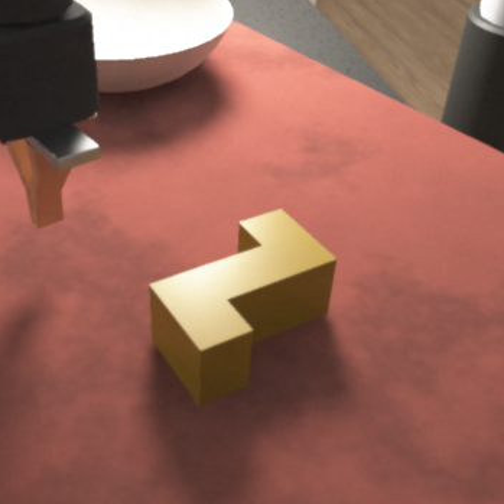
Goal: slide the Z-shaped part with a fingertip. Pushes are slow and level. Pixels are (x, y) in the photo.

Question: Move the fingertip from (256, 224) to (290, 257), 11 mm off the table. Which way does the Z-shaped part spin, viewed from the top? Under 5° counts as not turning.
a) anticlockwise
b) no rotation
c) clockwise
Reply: c
